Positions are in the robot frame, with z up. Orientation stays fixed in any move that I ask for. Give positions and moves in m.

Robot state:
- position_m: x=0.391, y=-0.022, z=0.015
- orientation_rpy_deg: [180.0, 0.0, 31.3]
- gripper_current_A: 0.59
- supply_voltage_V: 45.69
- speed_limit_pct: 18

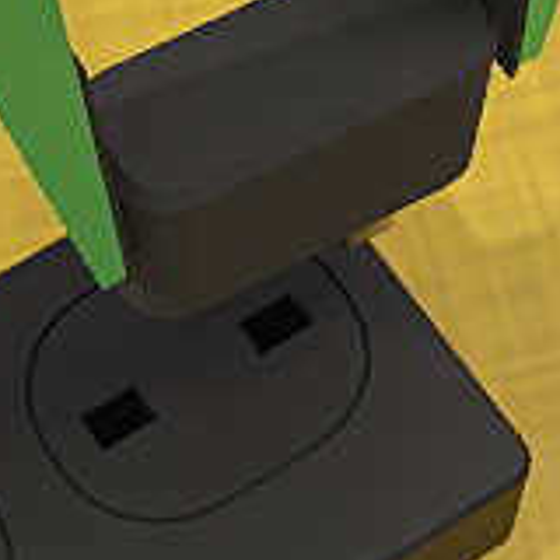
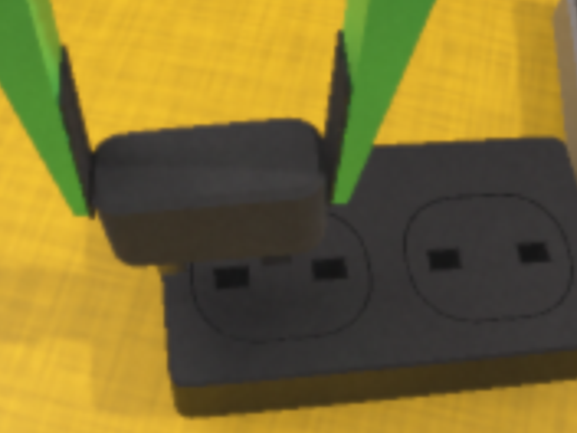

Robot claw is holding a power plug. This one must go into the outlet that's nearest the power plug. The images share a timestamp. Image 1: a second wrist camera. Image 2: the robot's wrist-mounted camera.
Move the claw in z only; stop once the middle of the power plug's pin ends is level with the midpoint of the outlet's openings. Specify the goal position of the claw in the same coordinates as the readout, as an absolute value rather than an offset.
x=0.391, y=-0.022, z=0.005
